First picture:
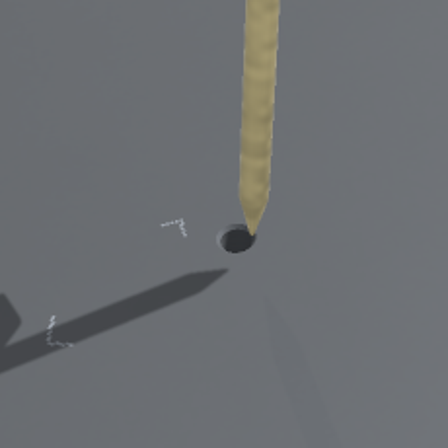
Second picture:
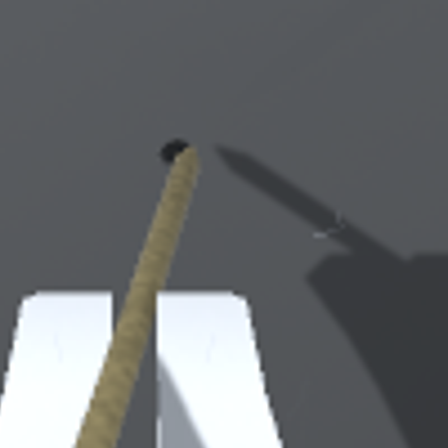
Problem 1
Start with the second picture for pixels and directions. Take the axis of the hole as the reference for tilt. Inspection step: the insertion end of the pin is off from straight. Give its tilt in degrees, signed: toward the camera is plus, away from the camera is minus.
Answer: -6°

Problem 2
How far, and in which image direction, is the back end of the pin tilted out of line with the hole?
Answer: 11° to the left

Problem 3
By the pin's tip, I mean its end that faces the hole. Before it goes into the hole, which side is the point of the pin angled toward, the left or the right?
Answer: It's angled toward the right.

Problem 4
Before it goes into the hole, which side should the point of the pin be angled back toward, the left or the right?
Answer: It should be angled back toward the left.

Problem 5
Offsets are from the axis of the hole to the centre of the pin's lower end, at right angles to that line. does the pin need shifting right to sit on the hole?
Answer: no

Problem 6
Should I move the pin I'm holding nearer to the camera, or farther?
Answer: I should move it farther.

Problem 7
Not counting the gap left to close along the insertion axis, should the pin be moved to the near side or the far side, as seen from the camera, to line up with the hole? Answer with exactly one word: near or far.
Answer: far

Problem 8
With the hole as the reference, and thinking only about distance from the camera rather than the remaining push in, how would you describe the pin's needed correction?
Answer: Further from the camera
